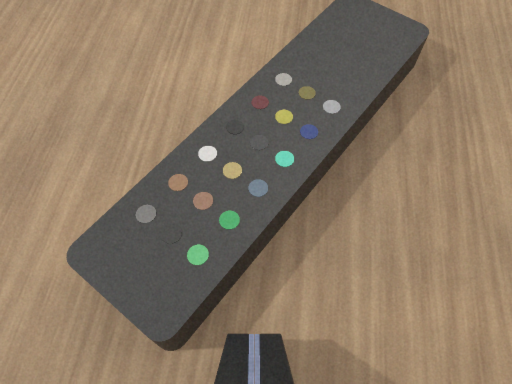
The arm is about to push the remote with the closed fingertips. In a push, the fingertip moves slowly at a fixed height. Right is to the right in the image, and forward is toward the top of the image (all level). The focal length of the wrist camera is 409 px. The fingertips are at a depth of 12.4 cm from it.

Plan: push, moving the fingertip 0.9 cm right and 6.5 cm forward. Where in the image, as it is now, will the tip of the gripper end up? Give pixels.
[277, 173]

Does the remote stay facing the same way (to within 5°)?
No

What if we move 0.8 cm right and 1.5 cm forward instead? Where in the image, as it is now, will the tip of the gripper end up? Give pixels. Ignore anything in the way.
[280, 306]
